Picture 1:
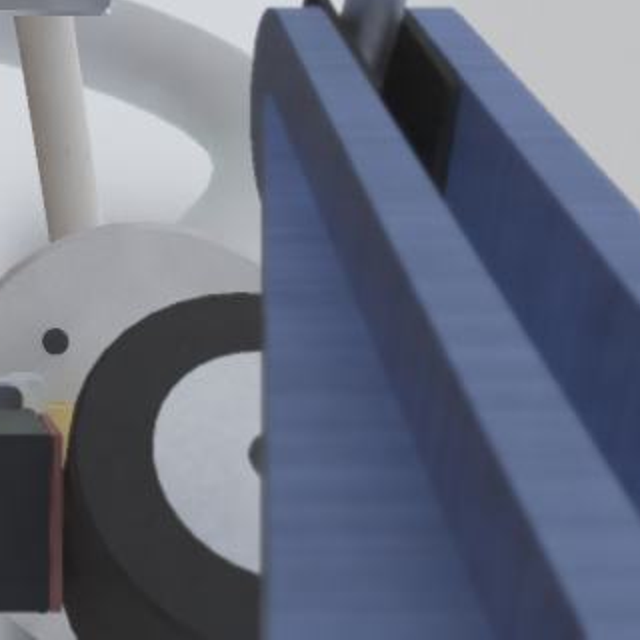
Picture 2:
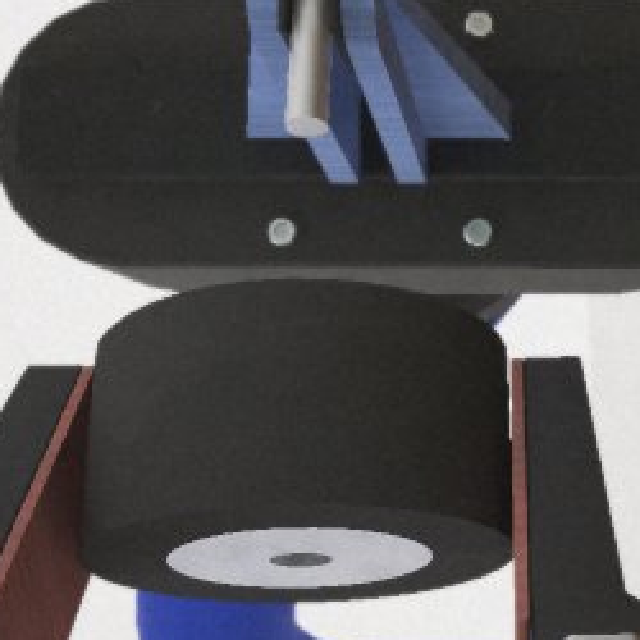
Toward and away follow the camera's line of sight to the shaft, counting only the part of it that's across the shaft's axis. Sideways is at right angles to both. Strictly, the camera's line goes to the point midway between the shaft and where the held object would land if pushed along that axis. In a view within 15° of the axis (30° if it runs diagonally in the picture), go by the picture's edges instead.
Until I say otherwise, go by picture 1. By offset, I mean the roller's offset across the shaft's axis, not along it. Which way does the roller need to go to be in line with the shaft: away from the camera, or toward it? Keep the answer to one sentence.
It needs to go away from the camera.

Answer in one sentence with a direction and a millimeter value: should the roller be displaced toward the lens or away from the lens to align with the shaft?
It should be displaced 8 mm away from the lens.

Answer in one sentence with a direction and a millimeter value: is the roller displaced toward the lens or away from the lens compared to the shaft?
It is displaced 8 mm toward the lens.

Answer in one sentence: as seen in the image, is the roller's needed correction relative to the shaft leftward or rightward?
Its needed correction is leftward.

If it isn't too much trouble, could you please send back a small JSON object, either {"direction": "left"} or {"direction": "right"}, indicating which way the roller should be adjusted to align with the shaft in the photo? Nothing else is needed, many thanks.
{"direction": "left"}

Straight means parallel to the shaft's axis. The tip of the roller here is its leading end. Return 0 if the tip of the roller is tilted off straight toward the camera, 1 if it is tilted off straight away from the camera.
1
